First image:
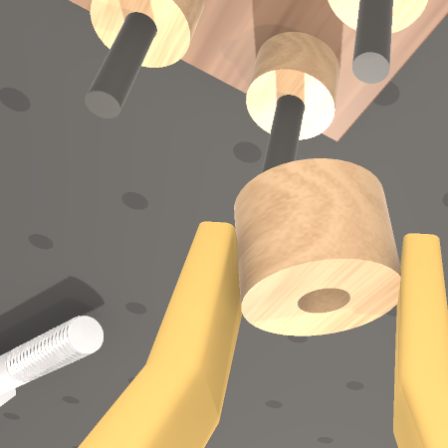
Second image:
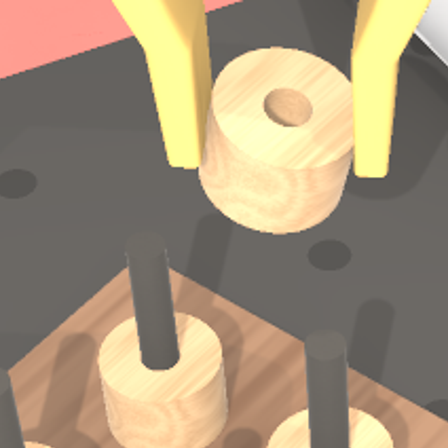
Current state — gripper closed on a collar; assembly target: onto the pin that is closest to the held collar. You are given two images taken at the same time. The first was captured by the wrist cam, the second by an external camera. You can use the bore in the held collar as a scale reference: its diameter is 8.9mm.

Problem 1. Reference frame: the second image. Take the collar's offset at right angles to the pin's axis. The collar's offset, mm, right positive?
-8.5 mm
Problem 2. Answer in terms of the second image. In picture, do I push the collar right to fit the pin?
Yes
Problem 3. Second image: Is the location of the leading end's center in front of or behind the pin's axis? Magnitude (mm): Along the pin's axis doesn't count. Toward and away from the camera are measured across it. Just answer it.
Behind, 2.8 mm
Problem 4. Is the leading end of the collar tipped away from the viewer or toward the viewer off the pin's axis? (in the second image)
Away
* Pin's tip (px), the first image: (370,68)
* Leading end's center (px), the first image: (310,205)
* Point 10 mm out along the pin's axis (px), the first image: (368,96)
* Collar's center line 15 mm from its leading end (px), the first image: (320,277)
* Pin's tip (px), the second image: (325,344)
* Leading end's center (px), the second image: (271,174)
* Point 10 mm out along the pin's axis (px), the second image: (323,310)
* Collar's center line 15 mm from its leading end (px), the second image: (283,123)
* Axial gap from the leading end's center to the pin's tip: 44.2 mm
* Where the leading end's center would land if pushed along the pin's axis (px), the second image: (282,336)
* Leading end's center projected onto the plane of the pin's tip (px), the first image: (331,60)
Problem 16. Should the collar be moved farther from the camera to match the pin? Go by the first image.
Yes
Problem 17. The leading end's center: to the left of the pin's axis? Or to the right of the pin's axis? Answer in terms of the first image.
Left
